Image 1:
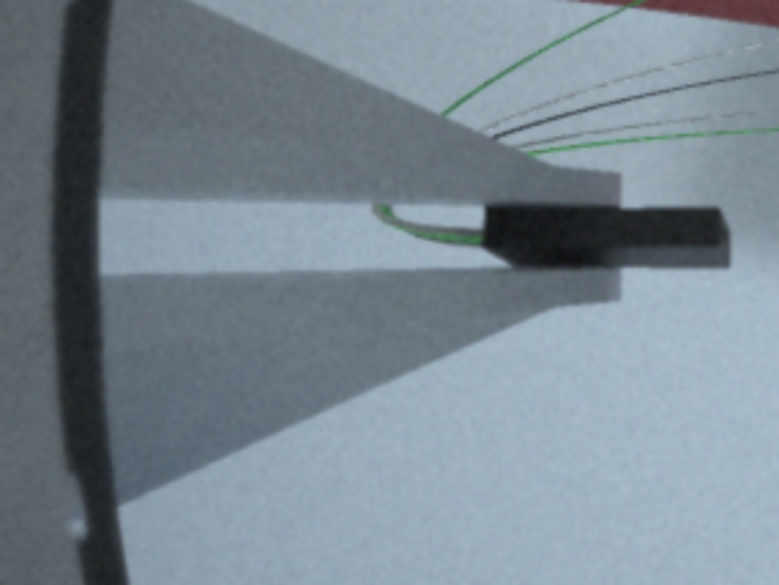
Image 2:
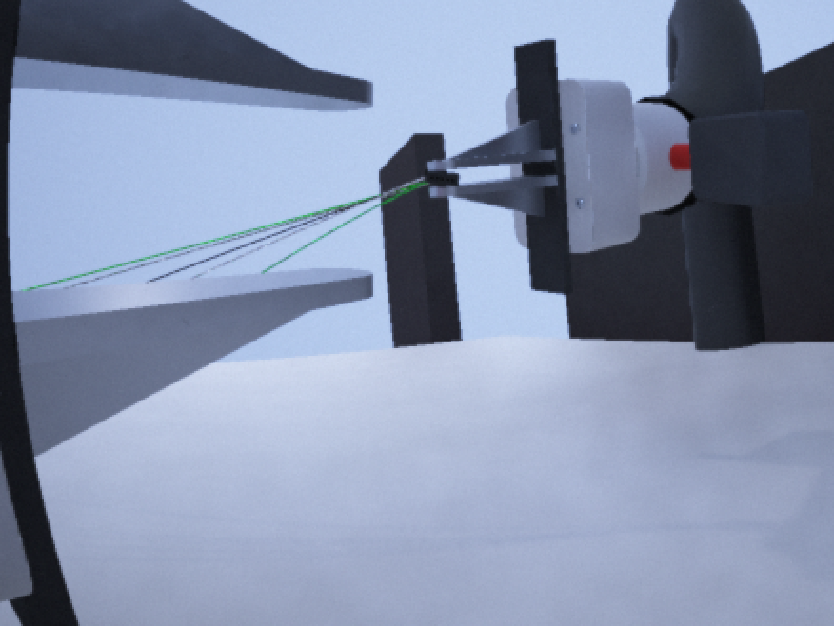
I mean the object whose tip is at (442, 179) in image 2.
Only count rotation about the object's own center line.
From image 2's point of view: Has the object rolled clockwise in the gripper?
yes

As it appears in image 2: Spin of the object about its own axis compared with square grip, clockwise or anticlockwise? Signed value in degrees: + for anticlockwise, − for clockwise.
-12

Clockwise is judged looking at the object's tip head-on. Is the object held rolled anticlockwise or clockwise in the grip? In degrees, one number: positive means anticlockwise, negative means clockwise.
-12
